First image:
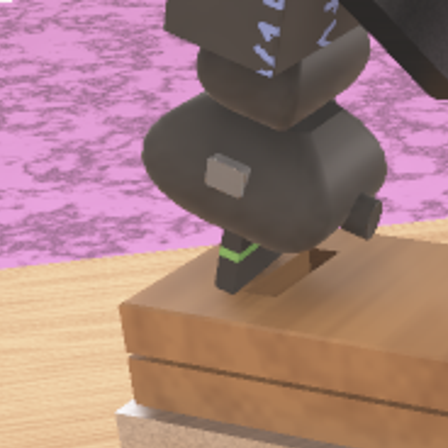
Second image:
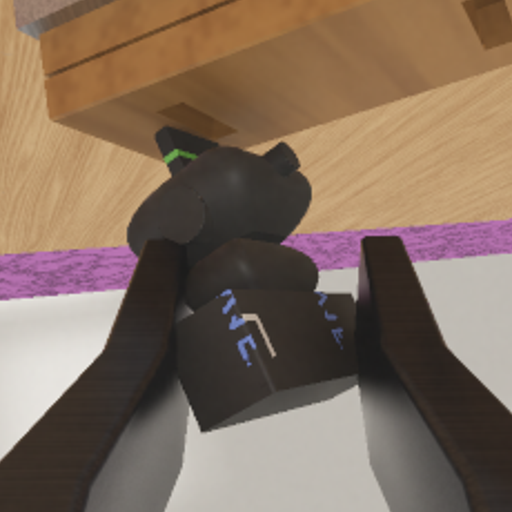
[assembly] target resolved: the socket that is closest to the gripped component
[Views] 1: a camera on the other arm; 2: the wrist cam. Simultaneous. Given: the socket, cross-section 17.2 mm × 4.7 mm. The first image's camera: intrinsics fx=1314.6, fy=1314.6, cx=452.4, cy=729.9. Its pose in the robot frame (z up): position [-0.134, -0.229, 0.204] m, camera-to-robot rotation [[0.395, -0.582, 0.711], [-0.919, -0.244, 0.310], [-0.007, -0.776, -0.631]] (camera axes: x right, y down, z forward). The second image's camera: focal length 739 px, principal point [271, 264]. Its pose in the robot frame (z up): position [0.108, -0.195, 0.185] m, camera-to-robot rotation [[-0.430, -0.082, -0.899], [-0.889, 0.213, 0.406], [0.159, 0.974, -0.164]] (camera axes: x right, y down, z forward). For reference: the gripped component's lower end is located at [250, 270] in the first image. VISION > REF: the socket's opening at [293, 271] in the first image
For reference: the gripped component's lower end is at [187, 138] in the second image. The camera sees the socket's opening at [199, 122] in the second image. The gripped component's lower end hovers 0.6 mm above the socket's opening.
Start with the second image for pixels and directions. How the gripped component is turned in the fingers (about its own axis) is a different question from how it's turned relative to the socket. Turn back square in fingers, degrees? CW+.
+32°
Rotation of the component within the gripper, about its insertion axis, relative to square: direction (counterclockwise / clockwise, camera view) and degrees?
counterclockwise, 32°
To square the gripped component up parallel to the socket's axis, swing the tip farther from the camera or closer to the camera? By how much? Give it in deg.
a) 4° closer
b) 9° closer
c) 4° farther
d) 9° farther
b
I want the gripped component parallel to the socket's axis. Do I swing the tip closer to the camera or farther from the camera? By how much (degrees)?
Closer, 9°
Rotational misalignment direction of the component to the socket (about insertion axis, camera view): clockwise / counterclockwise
counterclockwise
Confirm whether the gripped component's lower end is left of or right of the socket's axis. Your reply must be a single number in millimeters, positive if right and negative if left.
-2.3
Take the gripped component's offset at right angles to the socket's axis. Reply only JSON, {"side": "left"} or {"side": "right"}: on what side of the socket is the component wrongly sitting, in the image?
{"side": "left"}
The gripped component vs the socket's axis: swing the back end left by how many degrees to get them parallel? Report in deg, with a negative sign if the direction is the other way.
15
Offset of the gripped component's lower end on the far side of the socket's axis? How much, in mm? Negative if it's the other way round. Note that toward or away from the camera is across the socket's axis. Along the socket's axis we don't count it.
4.9
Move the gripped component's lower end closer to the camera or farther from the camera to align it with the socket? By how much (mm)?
Closer, 4.9 mm
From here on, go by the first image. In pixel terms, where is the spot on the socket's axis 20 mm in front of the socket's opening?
[278, 102]
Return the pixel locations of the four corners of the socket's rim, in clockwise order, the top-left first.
[243, 291], [308, 247], [340, 251], [276, 297]
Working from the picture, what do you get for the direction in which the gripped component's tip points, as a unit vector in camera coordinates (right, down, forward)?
[-0.27, 0.67, 0.69]
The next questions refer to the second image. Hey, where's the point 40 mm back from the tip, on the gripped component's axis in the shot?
[292, 364]
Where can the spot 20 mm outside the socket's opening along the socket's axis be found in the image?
[219, 248]
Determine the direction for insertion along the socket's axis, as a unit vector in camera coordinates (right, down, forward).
[-0.16, -0.97, 0.16]
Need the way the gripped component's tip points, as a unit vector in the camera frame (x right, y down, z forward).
[-0.41, -0.87, 0.28]
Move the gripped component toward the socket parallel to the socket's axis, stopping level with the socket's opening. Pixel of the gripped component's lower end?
[187, 135]
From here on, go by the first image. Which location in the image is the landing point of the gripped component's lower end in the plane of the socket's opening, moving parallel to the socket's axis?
[250, 275]
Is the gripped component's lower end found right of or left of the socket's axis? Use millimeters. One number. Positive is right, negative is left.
-5.4
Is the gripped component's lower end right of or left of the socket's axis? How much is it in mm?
Left, 5.4 mm
